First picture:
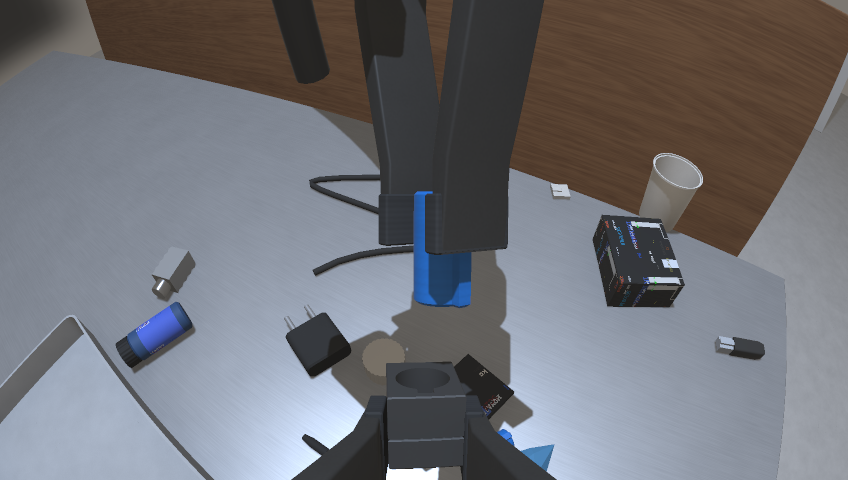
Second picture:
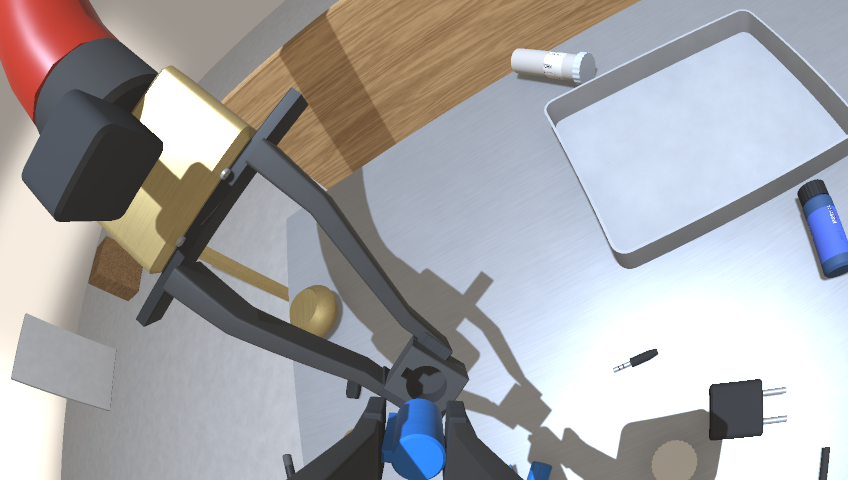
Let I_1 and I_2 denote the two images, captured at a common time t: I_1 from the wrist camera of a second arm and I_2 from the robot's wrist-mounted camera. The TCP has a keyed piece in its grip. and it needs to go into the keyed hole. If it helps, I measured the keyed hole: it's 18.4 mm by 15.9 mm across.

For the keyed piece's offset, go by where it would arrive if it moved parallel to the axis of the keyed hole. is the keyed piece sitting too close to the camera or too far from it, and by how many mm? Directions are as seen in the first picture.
too far from the camera, 0.8 mm
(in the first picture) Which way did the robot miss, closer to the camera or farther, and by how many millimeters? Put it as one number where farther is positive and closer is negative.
+0.8 mm
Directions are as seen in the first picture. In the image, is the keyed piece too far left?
No
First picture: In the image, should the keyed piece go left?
Yes
